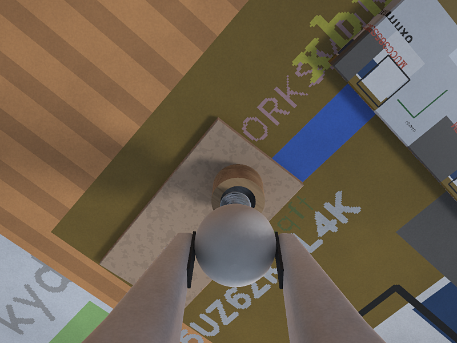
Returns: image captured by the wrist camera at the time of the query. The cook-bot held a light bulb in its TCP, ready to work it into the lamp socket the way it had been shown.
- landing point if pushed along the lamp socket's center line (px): (235,203)
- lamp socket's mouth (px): (238,202)
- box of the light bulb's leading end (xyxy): [220, 191, 250, 218]
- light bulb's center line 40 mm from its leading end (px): (235,268)
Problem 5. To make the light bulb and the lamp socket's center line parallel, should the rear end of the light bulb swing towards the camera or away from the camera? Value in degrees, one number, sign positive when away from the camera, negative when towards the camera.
0.0
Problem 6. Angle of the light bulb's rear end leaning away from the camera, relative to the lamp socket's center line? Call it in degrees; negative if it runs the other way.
0.0
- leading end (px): (235,204)
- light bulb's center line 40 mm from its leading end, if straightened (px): (235,268)
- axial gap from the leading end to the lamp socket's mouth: 1.1 mm
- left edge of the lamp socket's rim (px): (220,202)
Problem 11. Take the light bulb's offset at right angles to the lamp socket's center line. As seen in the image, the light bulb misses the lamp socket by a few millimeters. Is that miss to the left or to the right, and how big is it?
To the left, 1.0 mm
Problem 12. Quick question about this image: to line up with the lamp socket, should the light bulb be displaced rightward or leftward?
It should be displaced rightward.
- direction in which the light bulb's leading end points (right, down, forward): [0.02, -0.40, 0.92]
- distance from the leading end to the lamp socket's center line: 1.2 mm
